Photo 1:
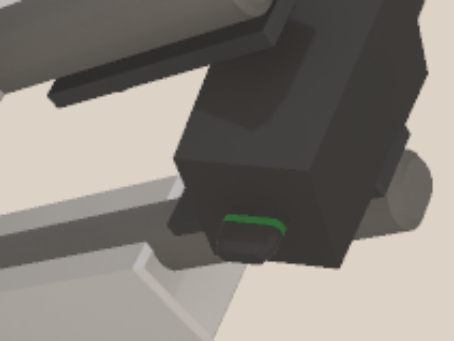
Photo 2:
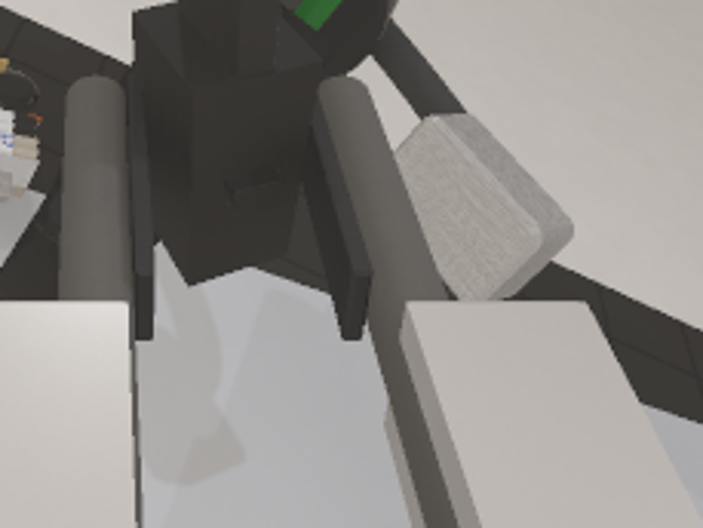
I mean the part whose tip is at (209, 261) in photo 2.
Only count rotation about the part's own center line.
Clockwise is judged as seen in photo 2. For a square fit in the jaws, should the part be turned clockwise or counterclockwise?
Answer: clockwise

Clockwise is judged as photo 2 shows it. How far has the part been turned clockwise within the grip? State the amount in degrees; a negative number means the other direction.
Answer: -22

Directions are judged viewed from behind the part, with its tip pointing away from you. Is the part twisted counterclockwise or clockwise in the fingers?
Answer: counterclockwise

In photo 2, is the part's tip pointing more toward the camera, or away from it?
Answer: away

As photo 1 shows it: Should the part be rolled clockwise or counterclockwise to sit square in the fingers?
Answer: counterclockwise
